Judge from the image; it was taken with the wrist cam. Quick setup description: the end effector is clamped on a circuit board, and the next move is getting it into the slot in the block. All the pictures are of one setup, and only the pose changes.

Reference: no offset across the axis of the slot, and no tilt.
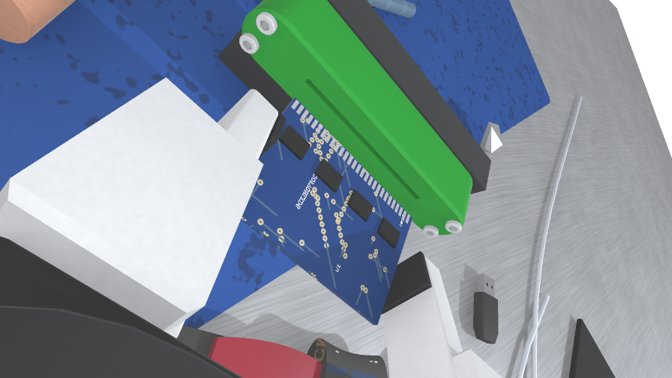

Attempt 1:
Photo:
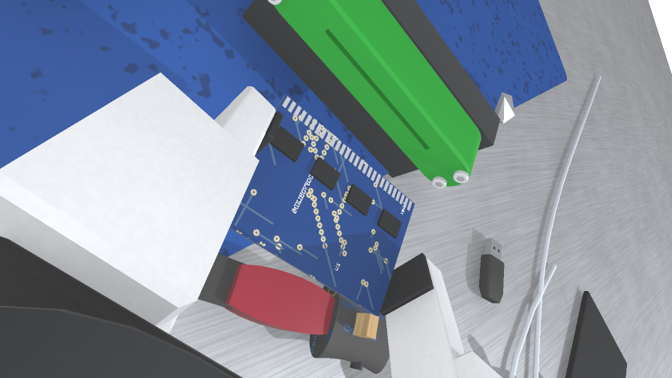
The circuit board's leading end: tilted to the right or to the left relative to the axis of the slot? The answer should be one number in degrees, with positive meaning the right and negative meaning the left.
-4
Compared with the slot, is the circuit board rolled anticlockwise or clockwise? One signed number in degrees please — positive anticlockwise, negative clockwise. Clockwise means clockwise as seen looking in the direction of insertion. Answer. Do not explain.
0
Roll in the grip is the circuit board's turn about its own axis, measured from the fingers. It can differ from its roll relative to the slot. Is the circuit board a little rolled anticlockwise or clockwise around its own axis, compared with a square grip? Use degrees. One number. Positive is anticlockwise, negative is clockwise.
0
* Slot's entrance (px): (381, 94)
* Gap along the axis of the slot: 30.4 mm

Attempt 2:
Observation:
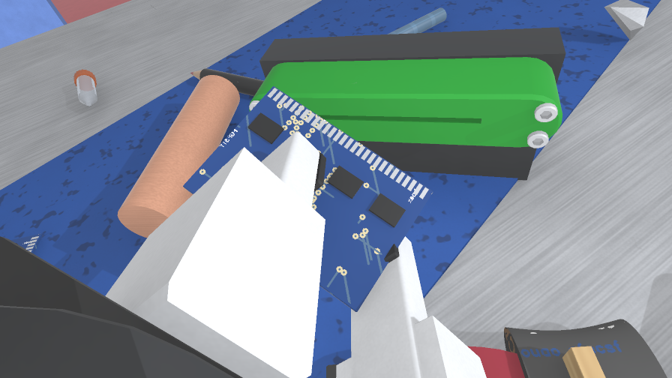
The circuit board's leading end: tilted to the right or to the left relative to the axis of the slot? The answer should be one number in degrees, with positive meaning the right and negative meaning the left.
+18
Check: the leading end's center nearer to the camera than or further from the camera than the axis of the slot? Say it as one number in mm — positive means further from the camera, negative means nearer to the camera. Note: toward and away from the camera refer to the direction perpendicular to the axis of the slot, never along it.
-4.2
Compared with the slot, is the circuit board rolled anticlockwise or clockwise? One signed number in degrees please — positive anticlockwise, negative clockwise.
-23
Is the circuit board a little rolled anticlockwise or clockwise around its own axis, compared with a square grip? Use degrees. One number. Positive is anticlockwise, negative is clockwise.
+30
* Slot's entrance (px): (389, 118)
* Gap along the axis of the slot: 18.4 mm

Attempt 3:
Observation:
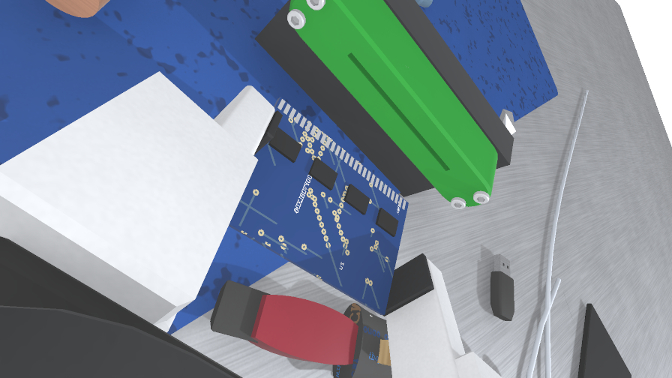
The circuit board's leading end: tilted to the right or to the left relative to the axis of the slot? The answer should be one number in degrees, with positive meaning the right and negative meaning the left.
-7
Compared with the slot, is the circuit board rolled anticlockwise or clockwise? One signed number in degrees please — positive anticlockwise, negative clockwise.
0
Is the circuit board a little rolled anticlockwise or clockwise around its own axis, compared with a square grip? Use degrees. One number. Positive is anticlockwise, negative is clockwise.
0
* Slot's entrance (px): (402, 116)
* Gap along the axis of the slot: 26.6 mm

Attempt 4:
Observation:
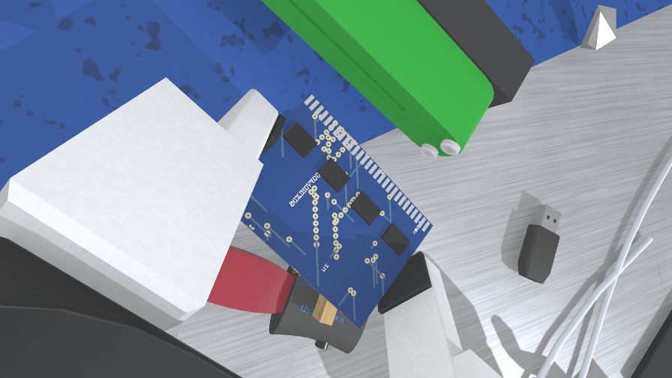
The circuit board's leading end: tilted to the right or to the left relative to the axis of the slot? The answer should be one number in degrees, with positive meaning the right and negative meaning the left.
+7
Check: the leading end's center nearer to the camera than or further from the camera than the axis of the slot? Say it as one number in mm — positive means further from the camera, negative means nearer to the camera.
+14.8
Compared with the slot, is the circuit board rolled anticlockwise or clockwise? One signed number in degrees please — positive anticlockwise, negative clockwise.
+1
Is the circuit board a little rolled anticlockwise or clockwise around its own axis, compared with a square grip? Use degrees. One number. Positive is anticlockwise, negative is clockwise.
+7
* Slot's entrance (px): (331, 40)
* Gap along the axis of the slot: 15.6 mm

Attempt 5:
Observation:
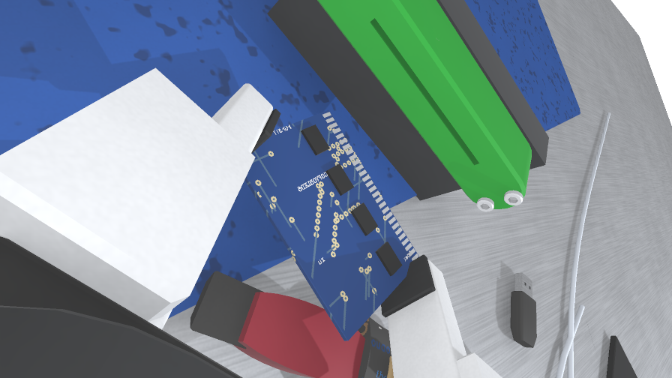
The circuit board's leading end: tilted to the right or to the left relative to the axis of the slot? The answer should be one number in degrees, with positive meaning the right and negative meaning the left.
+18
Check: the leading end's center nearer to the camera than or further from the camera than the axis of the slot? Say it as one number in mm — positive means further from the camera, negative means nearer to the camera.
+23.8
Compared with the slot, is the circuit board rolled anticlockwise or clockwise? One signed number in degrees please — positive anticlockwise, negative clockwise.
+7
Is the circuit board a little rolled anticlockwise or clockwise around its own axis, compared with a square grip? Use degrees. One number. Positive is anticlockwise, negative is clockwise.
+7
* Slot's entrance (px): (428, 98)
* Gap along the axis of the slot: 21.8 mm

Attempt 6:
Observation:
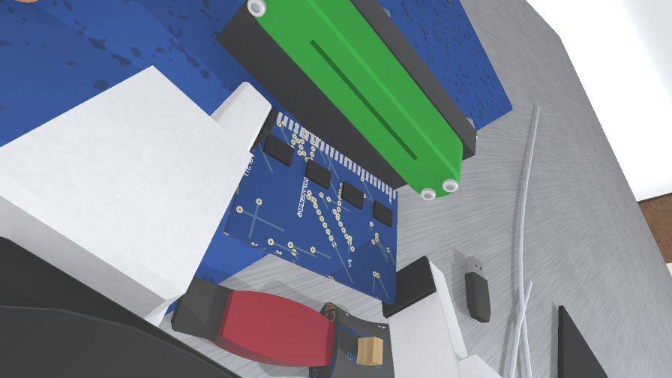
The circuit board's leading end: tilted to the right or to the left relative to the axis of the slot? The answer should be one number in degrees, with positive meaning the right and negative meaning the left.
-13
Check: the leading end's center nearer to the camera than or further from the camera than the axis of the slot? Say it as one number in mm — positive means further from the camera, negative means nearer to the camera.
+3.4
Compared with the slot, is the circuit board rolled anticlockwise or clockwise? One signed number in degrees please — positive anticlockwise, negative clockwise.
0
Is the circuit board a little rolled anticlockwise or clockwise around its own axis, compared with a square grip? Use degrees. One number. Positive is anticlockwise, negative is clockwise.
0
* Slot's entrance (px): (367, 104)
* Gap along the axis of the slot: 25.4 mm

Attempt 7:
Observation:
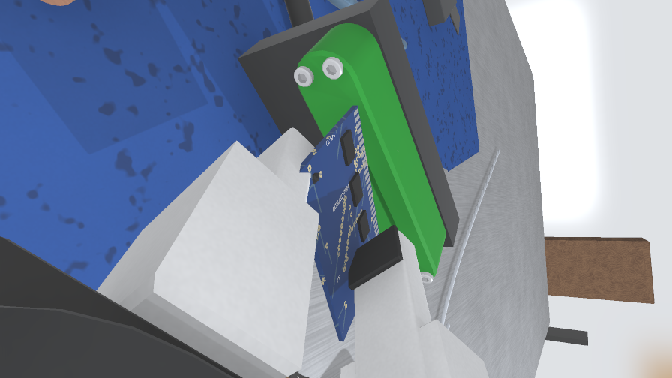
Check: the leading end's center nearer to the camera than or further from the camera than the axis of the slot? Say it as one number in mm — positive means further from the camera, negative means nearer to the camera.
-6.0
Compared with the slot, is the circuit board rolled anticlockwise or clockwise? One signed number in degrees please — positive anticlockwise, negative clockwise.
-11
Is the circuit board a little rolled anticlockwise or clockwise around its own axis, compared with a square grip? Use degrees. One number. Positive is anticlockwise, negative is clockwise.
-30
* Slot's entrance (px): (379, 194)
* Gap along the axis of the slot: 4.2 mm
